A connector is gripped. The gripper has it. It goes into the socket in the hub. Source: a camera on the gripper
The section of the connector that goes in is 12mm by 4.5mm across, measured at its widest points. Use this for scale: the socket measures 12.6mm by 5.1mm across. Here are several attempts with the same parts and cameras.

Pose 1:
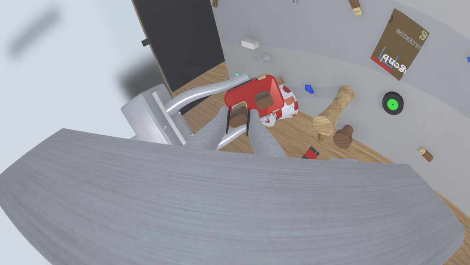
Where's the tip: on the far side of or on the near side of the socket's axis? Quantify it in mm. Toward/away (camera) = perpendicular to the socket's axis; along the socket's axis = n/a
far side, 0.2 mm
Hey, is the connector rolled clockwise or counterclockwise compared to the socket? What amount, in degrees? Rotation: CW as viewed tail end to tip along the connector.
0 deg
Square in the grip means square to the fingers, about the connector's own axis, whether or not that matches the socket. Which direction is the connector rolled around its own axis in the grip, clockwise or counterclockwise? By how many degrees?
counterclockwise, 31 deg
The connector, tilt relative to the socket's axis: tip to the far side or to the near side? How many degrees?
0 deg
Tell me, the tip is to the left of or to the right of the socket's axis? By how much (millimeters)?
right, 0.1 mm
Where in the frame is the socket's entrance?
[239, 106]

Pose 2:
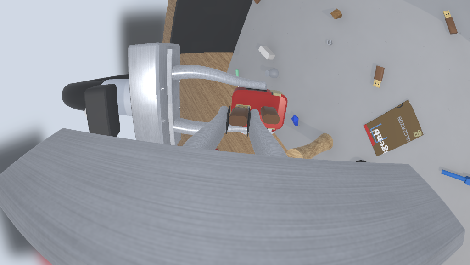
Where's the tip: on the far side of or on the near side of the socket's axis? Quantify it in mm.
near side, 0.2 mm
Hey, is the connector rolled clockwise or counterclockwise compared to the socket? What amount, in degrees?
counterclockwise, 4 deg
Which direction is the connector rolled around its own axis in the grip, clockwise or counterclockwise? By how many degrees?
counterclockwise, 4 deg
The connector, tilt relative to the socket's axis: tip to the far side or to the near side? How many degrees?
0 deg
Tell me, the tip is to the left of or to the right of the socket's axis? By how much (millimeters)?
left, 1.5 mm
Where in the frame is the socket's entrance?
[243, 108]

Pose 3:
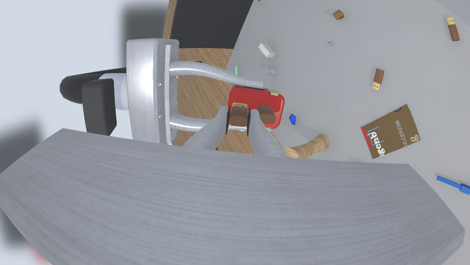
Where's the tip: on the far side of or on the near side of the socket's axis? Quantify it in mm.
0.0 mm
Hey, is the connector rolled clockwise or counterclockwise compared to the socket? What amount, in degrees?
counterclockwise, 2 deg
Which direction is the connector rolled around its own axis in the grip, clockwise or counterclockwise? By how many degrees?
0 deg
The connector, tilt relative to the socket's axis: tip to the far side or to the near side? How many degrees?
near side, 1 deg
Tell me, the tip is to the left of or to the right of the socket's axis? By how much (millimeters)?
0.0 mm
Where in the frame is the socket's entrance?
[239, 106]

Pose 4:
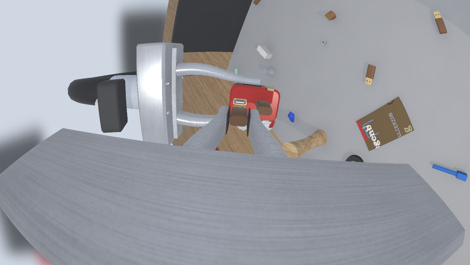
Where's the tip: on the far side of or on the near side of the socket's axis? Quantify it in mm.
0.0 mm
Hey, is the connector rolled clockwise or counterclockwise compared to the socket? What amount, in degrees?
0 deg
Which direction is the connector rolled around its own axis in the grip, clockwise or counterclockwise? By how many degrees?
0 deg
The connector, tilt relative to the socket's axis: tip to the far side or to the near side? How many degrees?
0 deg
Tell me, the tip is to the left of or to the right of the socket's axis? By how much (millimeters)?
right, 0.3 mm
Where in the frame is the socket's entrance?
[240, 101]

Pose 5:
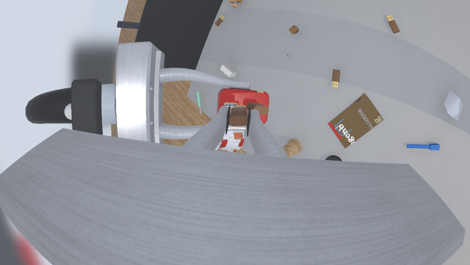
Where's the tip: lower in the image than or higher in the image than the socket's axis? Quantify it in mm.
lower, 0.4 mm
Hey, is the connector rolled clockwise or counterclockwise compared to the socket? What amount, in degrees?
counterclockwise, 9 deg
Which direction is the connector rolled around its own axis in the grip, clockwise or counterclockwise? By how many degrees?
counterclockwise, 9 deg
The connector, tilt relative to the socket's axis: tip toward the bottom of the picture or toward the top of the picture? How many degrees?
up, 10 deg
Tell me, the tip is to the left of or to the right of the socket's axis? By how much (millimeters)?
right, 6.0 mm
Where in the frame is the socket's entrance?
[230, 105]

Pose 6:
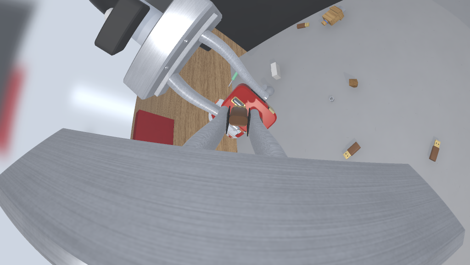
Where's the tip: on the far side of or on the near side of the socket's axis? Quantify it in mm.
far side, 1.7 mm
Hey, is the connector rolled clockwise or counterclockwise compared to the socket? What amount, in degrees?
counterclockwise, 36 deg
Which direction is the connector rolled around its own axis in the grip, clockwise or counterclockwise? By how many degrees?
0 deg
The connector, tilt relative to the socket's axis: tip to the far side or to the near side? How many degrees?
near side, 1 deg
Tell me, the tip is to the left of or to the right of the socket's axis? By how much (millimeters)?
right, 2.5 mm
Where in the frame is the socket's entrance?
[238, 102]
